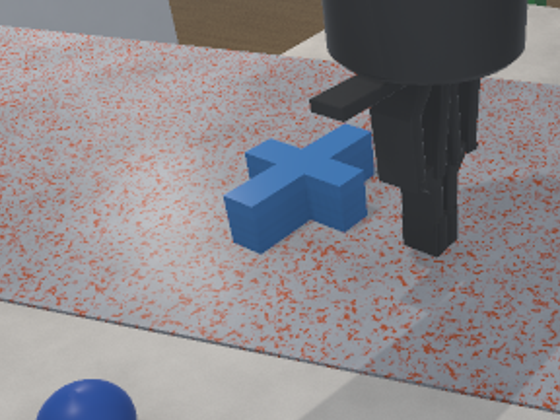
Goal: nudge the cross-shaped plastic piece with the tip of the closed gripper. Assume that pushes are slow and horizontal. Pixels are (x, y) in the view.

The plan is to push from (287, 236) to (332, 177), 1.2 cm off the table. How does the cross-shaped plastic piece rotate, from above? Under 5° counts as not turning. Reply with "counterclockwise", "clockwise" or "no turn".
counterclockwise
